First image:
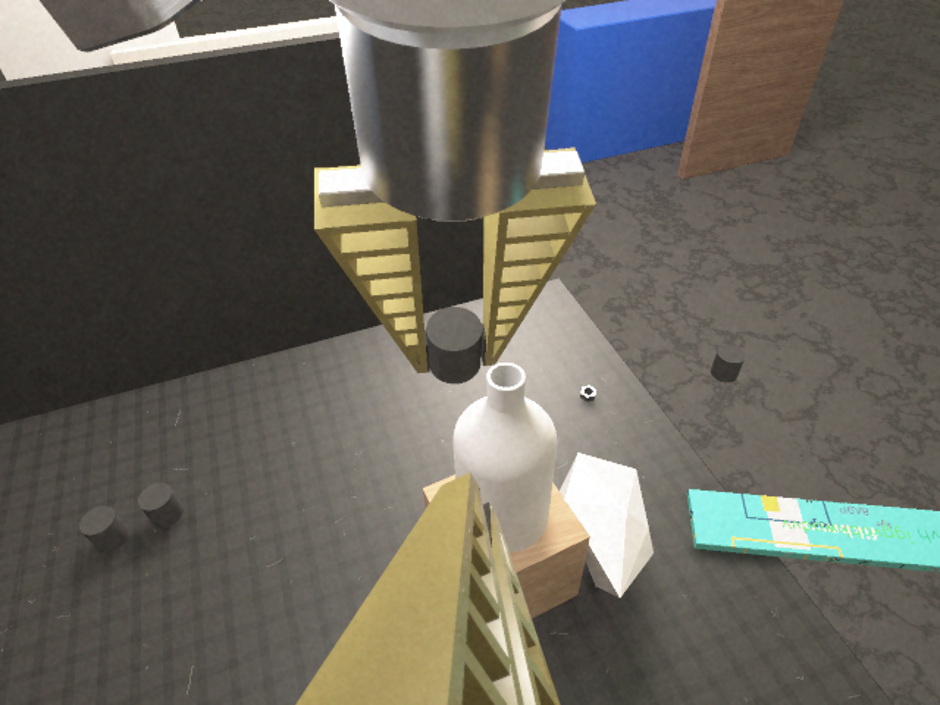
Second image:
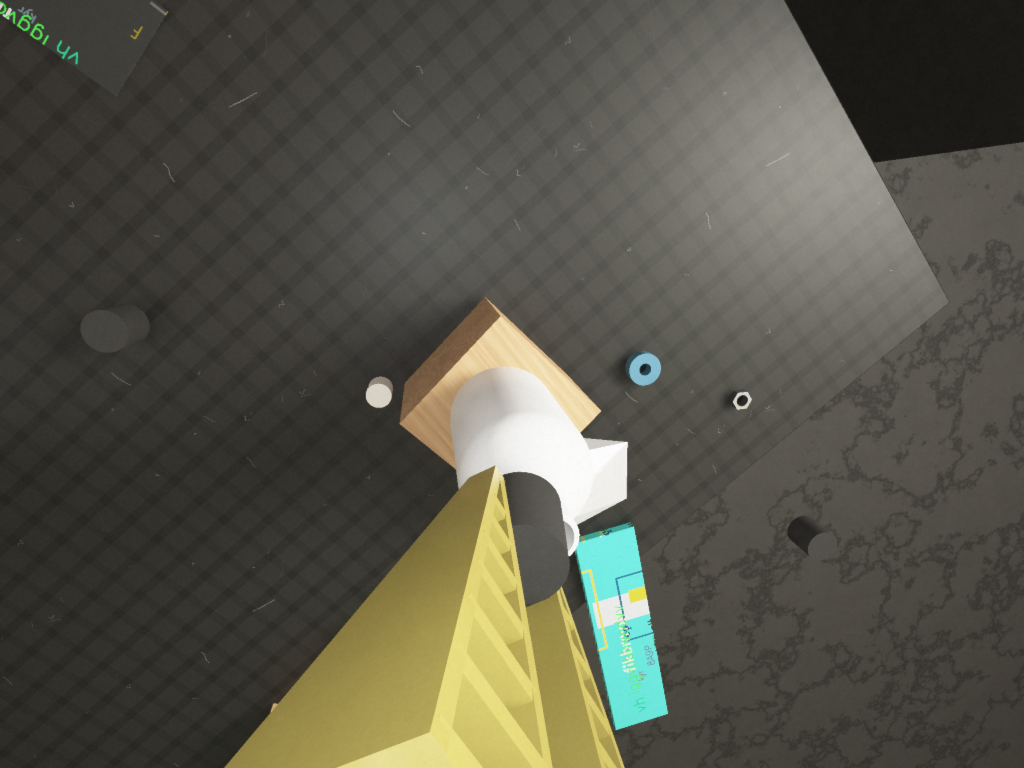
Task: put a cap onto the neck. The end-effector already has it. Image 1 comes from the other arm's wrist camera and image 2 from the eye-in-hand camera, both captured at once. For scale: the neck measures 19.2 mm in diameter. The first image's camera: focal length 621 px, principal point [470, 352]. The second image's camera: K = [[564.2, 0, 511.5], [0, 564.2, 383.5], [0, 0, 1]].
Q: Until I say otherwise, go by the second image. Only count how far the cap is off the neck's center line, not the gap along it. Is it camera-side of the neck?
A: Yes.
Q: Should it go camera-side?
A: No.
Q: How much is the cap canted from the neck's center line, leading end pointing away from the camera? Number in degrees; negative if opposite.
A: -2.3
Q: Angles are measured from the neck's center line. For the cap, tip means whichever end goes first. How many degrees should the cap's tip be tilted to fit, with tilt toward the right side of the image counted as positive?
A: -9.6°
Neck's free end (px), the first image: [506, 375]
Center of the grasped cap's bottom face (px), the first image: [454, 362]
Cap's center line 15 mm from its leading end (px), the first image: [454, 343]
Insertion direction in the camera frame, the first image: [0.03, 0.71, 0.70]
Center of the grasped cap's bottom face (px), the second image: [519, 507]
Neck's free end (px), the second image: [551, 539]
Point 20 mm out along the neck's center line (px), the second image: [565, 574]
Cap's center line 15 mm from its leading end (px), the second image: [520, 538]
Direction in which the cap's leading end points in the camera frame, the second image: [0.00, -0.36, 0.93]
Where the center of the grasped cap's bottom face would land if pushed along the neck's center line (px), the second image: [511, 484]
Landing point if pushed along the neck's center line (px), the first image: [456, 385]
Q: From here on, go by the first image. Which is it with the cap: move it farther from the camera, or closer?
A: Move it farther from the camera, 5.4 mm.
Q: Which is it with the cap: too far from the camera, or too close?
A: Too close to the camera, 5.4 mm.
